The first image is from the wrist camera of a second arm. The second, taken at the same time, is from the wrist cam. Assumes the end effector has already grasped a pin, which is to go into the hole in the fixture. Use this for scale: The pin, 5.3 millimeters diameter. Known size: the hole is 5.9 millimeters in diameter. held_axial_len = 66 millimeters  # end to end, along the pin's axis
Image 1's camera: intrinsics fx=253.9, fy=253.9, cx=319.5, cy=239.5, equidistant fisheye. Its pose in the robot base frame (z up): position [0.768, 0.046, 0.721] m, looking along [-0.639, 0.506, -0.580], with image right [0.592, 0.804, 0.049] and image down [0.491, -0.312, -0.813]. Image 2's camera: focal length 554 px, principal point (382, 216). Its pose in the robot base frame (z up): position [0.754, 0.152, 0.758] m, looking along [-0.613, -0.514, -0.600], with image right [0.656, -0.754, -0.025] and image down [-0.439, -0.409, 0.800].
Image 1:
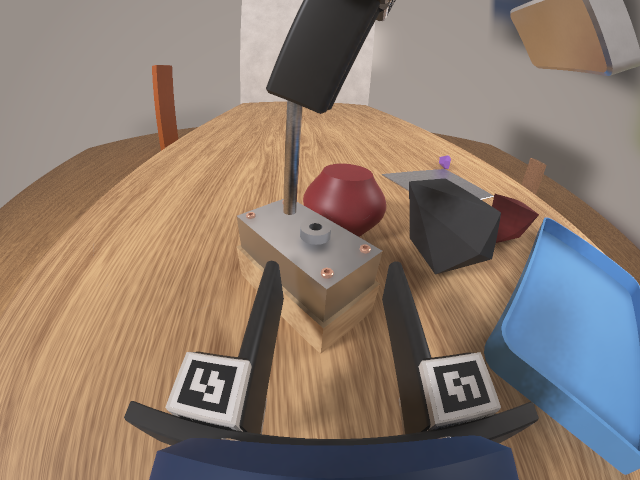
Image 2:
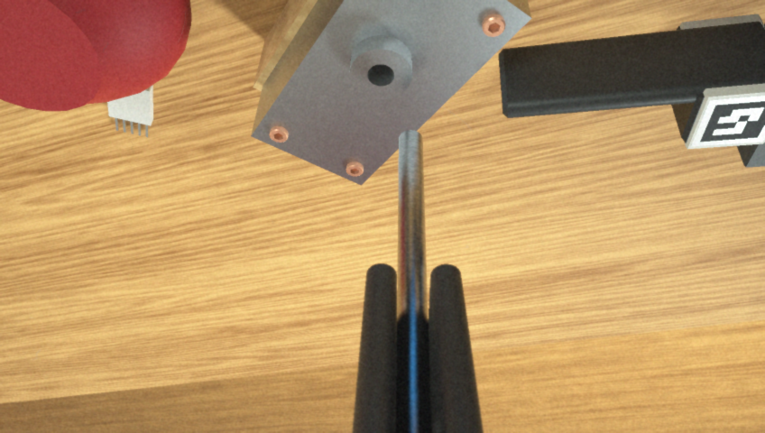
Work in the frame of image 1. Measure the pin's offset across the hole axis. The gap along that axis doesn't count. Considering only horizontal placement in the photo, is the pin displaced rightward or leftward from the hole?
It's displaced leftward.

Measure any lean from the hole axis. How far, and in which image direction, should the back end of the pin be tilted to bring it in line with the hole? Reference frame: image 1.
2° to the left

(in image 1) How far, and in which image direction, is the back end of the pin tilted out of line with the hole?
2° to the right

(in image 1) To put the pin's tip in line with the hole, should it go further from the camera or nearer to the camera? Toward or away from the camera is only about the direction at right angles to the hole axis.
further

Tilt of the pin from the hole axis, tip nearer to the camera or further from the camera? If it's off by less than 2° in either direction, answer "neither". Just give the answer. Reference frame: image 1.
neither
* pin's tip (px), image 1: (289, 211)
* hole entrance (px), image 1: (315, 226)
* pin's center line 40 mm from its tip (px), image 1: (294, 110)
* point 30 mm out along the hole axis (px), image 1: (318, 160)
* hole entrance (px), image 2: (380, 75)
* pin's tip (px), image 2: (410, 139)
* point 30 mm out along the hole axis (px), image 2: (376, 179)
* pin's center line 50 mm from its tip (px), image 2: (412, 347)
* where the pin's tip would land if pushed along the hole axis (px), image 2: (410, 109)
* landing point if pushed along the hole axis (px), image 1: (290, 231)
